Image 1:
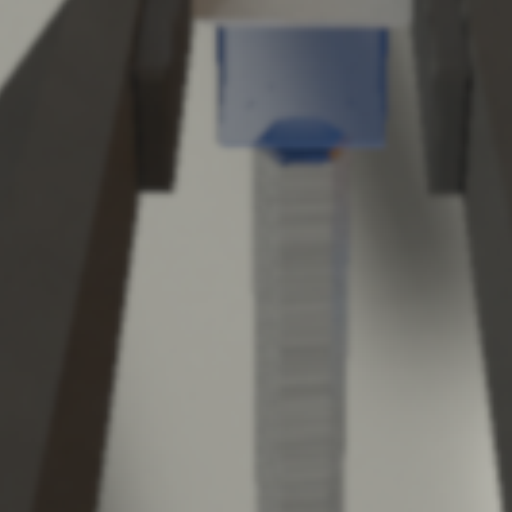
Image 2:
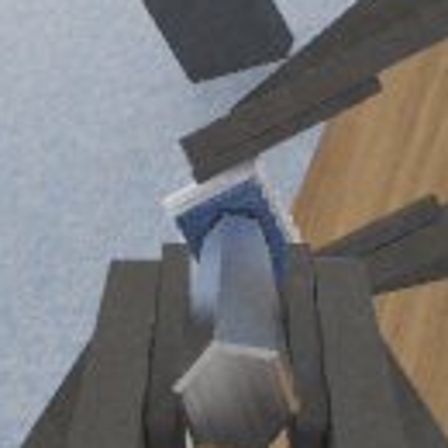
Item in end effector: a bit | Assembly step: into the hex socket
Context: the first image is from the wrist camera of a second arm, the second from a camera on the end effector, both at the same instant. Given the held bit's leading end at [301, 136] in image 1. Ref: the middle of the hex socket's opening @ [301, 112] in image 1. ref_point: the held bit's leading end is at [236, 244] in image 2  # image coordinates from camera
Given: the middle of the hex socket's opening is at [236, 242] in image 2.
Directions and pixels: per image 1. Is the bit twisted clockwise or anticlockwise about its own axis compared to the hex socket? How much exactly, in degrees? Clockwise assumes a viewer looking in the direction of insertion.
clockwise, 7 degrees
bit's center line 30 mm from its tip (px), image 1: [300, 435]
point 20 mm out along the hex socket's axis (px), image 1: [300, 320]
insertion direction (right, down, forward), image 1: [0.00, -0.92, -0.40]
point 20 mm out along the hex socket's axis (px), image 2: [236, 263]
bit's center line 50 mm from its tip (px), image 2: [236, 311]
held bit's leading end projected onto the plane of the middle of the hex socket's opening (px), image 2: [236, 242]
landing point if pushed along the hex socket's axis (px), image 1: [302, 112]
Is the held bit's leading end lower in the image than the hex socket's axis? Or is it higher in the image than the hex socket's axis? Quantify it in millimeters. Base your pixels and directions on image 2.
0.0 mm
